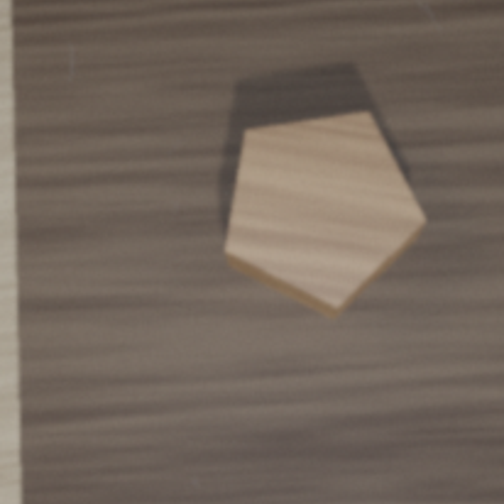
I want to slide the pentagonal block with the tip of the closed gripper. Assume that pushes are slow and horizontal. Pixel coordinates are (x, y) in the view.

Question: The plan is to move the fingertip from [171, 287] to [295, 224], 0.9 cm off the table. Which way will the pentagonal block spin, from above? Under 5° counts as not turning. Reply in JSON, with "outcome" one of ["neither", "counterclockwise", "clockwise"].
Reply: {"outcome": "neither"}
